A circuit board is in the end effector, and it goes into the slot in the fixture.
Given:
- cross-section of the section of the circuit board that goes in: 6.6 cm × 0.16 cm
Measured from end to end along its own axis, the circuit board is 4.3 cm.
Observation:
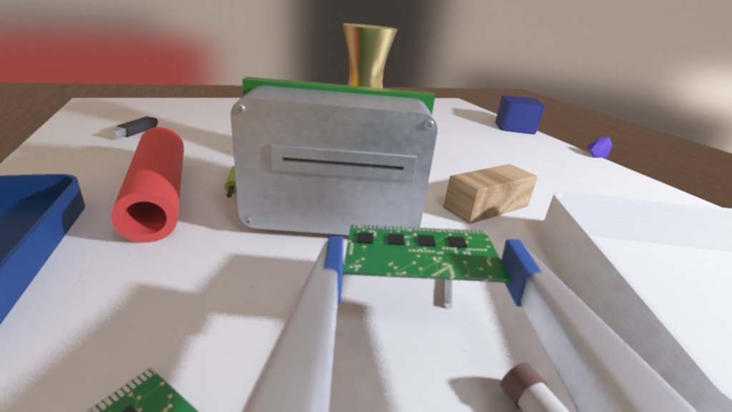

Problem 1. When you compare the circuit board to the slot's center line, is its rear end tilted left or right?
left

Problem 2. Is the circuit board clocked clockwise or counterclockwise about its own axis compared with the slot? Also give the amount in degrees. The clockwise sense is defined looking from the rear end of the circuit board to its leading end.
4 deg counterclockwise

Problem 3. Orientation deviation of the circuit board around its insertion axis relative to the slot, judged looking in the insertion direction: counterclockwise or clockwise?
counterclockwise
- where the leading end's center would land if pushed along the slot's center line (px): (409, 197)

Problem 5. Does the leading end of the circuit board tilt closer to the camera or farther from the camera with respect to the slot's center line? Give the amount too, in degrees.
5 deg farther
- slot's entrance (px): (343, 163)
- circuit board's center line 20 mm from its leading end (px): (420, 248)
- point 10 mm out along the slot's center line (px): (342, 170)

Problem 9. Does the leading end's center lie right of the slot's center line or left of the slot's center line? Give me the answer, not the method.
right

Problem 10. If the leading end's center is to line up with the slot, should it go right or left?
left
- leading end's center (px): (417, 228)
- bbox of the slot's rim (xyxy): [283, 157, 403, 170]

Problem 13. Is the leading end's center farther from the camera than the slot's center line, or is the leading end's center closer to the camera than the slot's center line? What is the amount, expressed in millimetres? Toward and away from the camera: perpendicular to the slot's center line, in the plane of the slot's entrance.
24 mm farther

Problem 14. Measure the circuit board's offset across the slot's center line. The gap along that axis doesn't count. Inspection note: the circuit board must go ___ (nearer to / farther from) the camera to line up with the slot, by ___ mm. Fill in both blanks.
Nearer to, 24 mm
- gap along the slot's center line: 34 mm
